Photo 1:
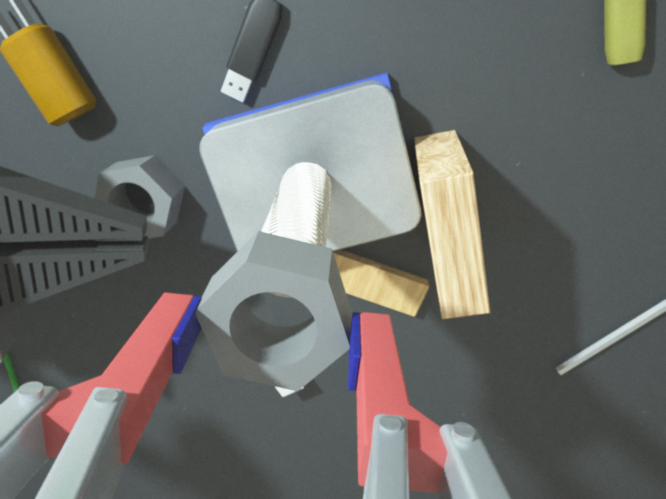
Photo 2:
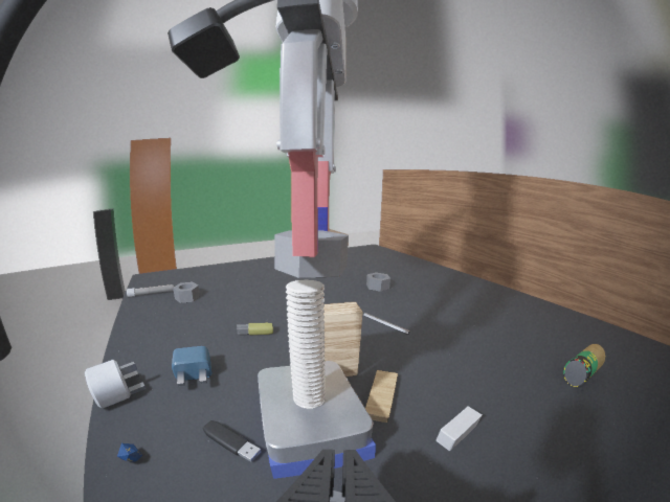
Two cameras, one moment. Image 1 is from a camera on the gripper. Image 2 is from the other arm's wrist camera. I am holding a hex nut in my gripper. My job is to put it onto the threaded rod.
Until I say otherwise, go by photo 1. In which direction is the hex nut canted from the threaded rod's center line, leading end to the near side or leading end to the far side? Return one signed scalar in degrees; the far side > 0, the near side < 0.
-3
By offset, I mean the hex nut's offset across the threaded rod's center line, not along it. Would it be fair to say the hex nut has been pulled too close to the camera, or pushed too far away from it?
pushed
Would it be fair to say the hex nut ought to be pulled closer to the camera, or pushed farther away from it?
pulled
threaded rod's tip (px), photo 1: [287, 266]
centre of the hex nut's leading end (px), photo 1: [282, 293]
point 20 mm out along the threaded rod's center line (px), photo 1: [280, 295]
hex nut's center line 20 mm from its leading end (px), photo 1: [273, 329]
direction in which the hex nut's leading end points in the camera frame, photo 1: [0.04, -0.43, 0.90]
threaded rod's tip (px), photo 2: [305, 284]
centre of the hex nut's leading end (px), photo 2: [311, 268]
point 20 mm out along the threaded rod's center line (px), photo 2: [304, 252]
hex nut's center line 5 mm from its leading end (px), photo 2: [312, 260]
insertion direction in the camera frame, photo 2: [-0.01, 0.98, 0.17]
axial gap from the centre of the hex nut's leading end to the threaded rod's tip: 10.5 mm
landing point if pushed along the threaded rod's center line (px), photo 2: [312, 285]
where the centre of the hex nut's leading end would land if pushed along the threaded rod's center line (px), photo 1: [286, 278]
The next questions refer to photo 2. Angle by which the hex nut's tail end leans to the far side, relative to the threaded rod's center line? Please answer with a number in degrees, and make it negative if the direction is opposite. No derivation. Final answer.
-1
